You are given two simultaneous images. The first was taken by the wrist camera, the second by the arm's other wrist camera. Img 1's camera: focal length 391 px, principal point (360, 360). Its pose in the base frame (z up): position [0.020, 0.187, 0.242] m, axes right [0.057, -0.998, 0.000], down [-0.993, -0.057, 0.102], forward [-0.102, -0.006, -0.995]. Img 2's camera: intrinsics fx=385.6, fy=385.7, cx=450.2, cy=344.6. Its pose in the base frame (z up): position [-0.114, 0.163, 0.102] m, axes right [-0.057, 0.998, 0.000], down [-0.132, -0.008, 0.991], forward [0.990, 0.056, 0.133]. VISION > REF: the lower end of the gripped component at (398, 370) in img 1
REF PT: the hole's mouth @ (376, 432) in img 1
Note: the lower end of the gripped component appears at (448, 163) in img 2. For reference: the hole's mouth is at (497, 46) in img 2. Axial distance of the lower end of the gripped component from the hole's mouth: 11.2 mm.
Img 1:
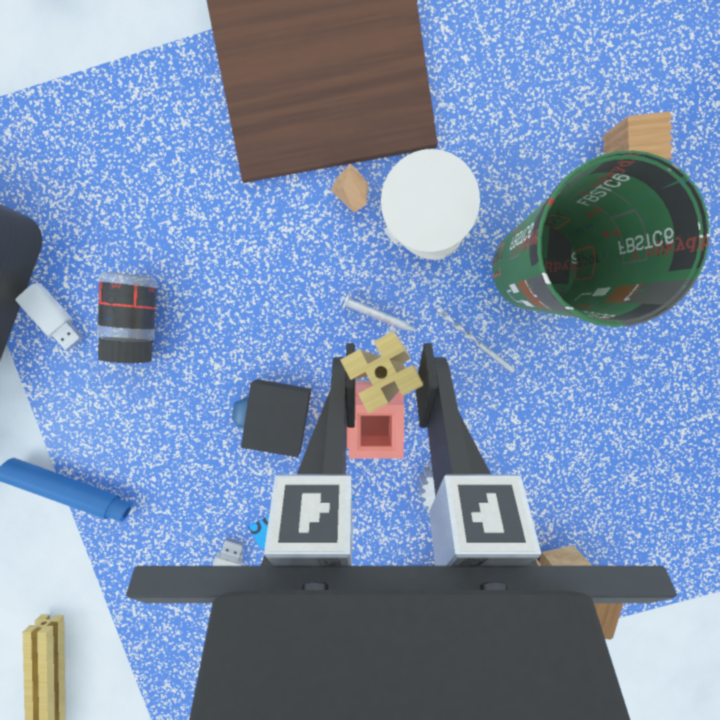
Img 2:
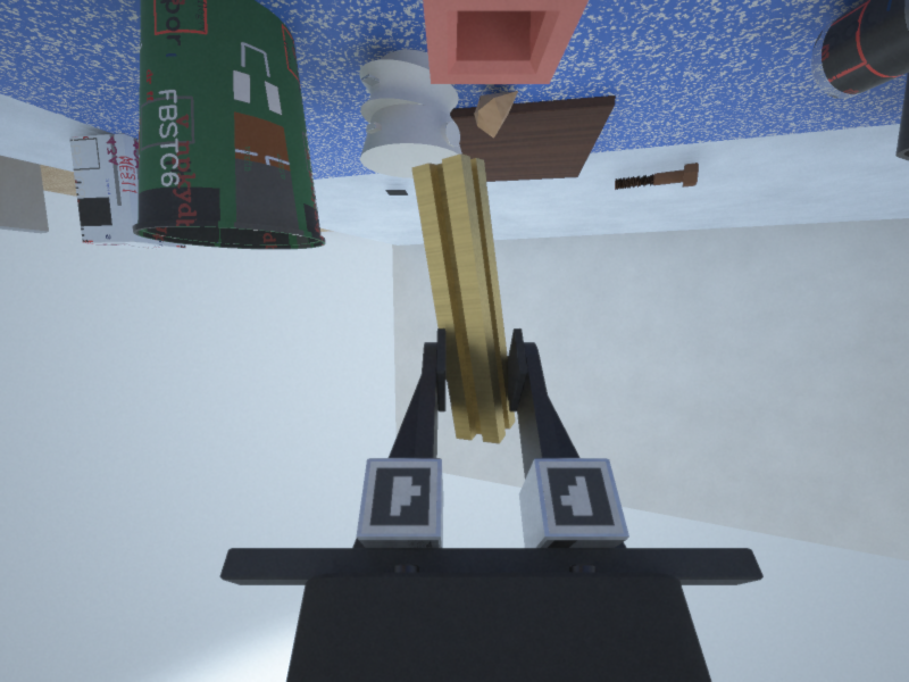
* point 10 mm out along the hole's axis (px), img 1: (377, 438)
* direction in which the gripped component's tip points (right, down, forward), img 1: [0.15, 0.02, 0.99]
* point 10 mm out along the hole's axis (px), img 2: (496, 102)
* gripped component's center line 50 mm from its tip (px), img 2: (473, 337)
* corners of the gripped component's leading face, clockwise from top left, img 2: (411, 167), (460, 153), (484, 160), (438, 172)
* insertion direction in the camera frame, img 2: [0.00, -0.99, -0.13]
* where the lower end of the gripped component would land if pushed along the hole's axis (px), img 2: (448, 120)
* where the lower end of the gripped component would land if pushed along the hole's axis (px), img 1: (396, 367)
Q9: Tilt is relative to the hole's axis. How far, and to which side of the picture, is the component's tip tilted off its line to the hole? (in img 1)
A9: 9° to the right
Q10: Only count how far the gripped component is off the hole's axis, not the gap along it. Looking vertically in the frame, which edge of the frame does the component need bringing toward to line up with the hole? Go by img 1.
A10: The bottom edge
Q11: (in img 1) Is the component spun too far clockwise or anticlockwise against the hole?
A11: anticlockwise
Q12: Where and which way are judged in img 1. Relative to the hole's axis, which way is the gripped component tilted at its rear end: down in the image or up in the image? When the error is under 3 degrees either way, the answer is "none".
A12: up
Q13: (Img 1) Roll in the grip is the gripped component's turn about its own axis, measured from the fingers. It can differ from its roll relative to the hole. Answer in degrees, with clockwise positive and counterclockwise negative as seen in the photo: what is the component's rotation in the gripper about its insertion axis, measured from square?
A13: -28°
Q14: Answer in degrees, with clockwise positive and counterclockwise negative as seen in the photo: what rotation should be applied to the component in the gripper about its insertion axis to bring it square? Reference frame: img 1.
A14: +28°
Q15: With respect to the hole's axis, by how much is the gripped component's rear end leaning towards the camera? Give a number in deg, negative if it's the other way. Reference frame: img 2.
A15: -7
